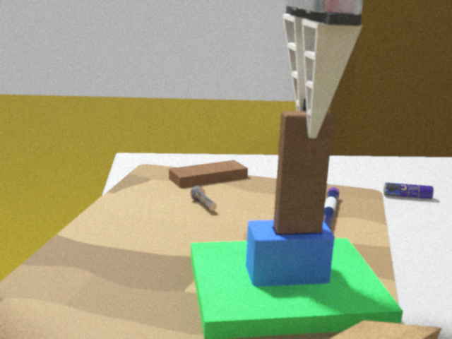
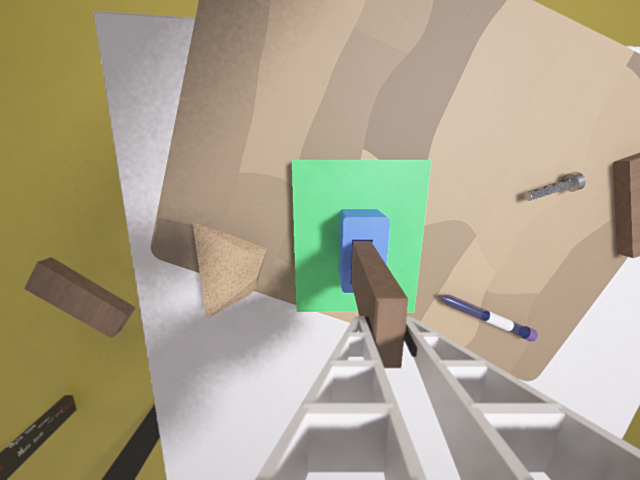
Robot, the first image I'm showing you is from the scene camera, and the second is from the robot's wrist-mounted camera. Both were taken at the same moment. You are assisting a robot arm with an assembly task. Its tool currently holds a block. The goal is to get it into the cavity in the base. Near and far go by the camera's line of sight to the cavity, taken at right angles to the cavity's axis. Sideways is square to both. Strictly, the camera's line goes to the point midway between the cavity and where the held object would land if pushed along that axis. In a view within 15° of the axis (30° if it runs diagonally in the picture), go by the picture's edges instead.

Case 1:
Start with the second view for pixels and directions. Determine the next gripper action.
It's lined up and straight, so slide it straight in.
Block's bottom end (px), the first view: (297, 230)
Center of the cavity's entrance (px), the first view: (297, 230)
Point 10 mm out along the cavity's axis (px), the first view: (298, 217)
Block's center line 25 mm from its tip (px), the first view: (300, 197)
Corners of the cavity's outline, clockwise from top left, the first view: (271, 226), (317, 225), (323, 234), (275, 235)
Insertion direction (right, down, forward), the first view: [-0.05, 0.94, 0.32]
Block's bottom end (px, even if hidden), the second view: (360, 262)
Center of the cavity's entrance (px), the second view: (361, 262)
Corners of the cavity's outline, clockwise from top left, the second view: (352, 239), (372, 239), (370, 284), (350, 284)
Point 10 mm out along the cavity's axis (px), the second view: (363, 267)
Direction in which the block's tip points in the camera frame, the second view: [0.01, -0.28, 0.96]
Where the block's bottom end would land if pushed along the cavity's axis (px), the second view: (360, 262)
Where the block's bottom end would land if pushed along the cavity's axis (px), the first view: (297, 230)
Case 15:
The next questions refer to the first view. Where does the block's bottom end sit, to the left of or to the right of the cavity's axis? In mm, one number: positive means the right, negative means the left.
0
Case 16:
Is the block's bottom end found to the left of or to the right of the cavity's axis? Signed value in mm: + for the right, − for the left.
0
